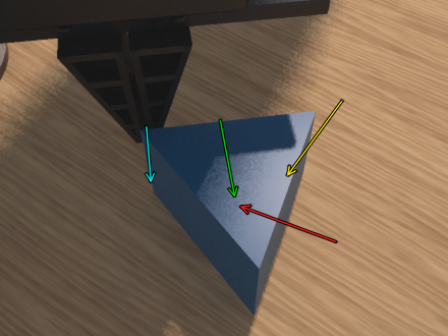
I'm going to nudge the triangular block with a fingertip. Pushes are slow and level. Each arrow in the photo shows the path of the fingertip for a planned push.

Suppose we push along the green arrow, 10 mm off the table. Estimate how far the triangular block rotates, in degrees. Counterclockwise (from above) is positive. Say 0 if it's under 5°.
0
